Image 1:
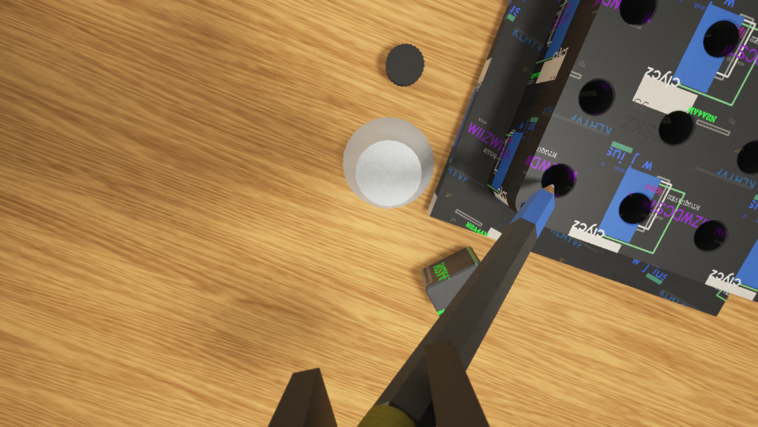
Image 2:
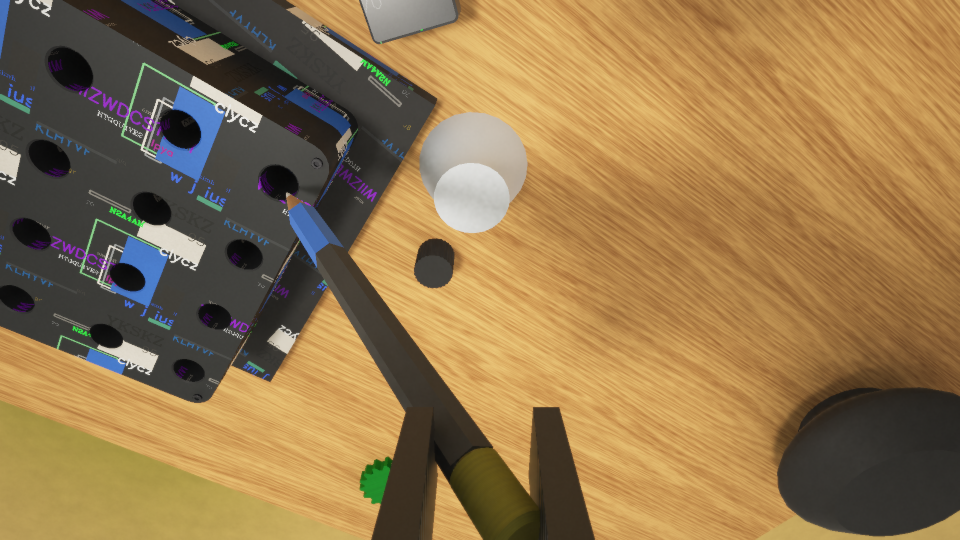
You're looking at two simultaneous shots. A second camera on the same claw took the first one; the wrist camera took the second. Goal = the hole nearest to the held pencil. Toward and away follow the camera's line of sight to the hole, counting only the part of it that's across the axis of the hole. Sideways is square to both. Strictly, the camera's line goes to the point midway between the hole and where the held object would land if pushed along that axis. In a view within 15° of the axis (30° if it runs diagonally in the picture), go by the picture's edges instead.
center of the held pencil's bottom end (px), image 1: [552, 185]
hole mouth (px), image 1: [558, 180]
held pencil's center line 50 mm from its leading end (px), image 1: [525, 227]
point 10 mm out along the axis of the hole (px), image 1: [568, 184]
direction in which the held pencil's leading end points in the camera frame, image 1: [0.51, -0.31, 0.81]
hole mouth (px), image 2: [278, 183]
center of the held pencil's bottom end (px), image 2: [287, 193]
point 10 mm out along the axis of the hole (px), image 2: [269, 194]
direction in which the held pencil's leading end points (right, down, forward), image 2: [-0.51, -0.44, 0.74]
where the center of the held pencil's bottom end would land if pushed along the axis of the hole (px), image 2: [294, 185]
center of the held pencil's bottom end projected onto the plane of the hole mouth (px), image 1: [545, 182]

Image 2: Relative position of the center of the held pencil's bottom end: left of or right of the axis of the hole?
right

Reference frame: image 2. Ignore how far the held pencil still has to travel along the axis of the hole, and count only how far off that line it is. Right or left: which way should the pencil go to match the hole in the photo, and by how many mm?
Left, 5.7 mm

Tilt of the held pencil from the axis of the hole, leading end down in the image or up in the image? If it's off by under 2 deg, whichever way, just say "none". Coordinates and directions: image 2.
none

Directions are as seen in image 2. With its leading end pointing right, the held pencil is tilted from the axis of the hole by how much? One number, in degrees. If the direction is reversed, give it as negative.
-31

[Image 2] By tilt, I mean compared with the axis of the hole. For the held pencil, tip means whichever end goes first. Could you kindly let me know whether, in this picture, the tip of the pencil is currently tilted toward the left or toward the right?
The tip is tilted toward the left.

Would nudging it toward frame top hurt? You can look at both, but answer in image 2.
No

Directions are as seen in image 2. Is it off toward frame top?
No
